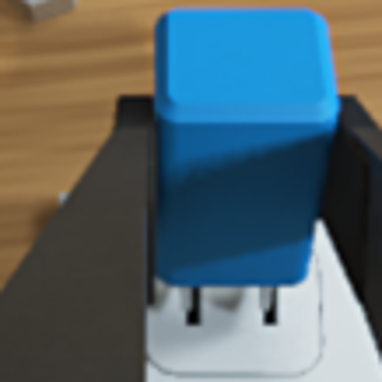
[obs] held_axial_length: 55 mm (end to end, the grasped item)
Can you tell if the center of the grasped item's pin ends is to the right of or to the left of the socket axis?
left
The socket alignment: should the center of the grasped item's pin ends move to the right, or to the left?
right
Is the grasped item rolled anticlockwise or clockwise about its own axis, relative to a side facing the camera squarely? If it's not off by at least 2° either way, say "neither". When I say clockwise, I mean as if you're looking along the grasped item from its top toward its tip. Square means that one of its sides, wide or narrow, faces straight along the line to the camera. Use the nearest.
anticlockwise
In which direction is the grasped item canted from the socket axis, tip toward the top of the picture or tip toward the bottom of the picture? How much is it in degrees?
20° down
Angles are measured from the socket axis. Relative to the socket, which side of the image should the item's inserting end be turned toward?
Left
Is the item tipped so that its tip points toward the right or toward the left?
Its tip points toward the right.
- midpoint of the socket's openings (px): (231, 303)
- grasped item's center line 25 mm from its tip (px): (232, 200)
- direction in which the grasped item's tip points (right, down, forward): [0.00, 0.68, 0.74]
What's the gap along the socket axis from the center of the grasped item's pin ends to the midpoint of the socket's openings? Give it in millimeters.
Can't tell exactly when looking along the axis: about 0 to 14 mm. A look from the side would help.
